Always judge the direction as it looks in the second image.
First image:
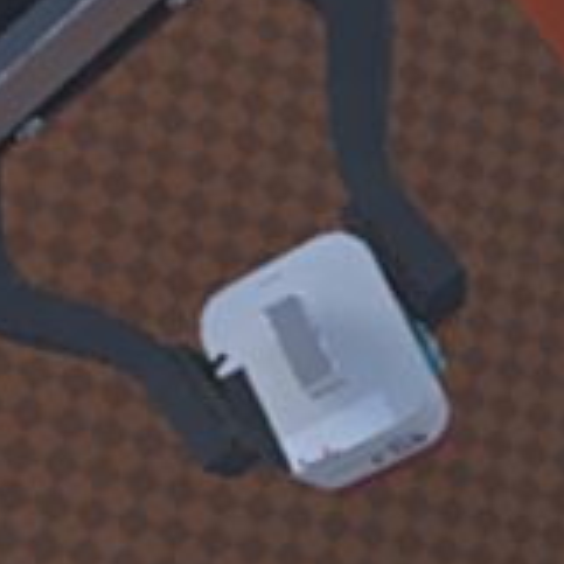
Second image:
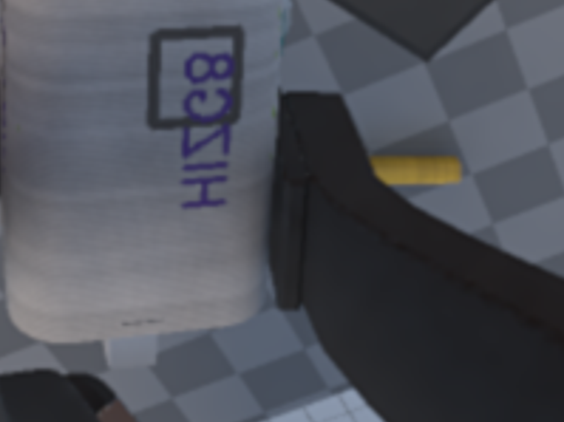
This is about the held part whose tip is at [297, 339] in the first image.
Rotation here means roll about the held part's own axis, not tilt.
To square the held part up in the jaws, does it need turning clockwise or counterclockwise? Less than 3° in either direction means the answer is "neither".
Clockwise
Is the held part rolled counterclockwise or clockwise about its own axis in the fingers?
Counterclockwise
